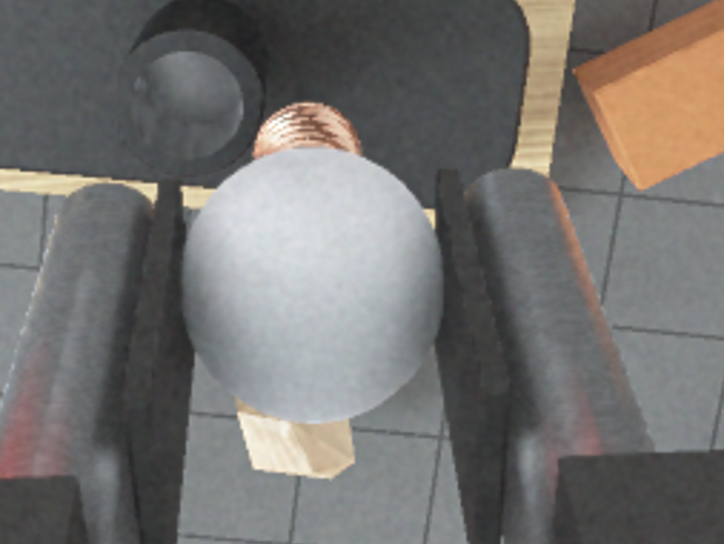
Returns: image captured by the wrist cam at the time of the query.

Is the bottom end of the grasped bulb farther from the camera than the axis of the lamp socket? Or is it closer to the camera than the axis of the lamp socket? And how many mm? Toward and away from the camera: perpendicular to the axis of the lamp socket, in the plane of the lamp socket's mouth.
3.5 mm farther
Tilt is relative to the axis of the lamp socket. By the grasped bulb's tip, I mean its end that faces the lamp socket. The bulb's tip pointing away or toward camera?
toward
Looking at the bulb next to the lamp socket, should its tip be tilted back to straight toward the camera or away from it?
Its tip should be tilted back away from the camera.
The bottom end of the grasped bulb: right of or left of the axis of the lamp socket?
Right
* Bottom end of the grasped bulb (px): (307, 148)
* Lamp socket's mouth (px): (187, 105)
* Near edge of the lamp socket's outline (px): (193, 51)
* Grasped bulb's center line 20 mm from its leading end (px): (310, 228)
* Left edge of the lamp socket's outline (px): (131, 98)
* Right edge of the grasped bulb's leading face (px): (358, 154)
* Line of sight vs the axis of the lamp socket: 18°
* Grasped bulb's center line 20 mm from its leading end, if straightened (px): (310, 209)
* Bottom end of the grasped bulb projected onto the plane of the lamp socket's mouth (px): (307, 146)
